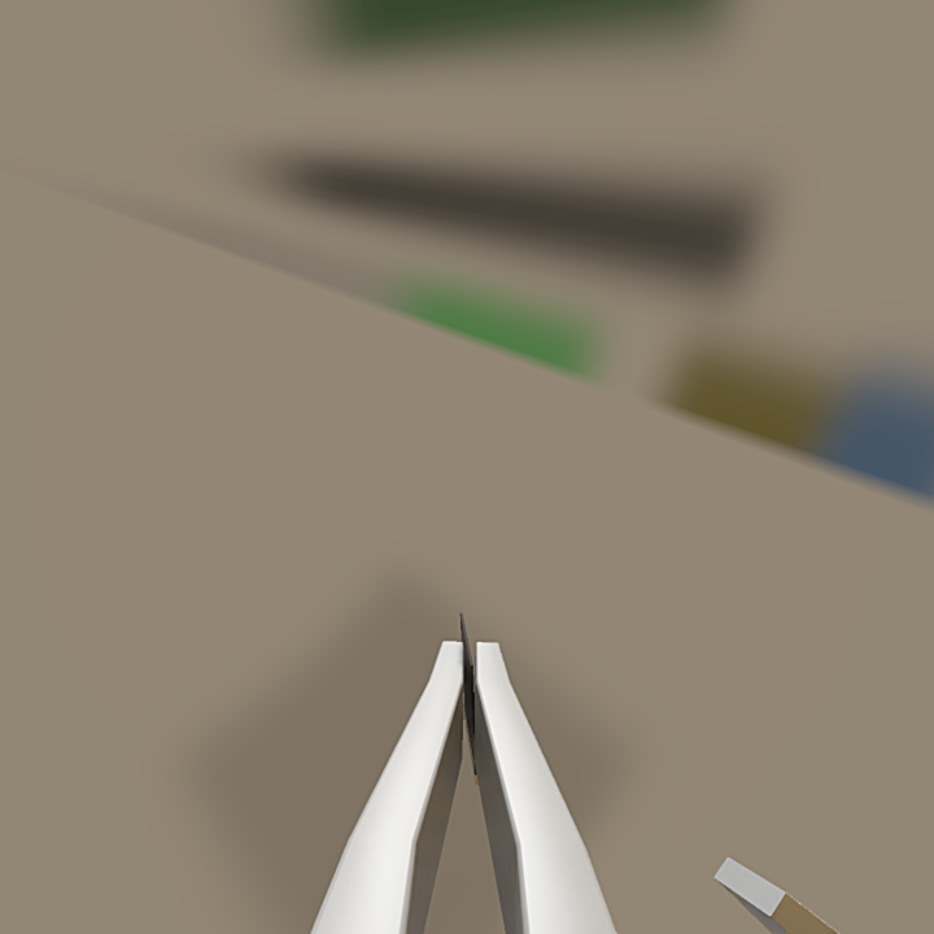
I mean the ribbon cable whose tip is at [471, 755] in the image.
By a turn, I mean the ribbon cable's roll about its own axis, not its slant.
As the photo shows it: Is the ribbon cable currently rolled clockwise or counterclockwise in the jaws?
Counterclockwise
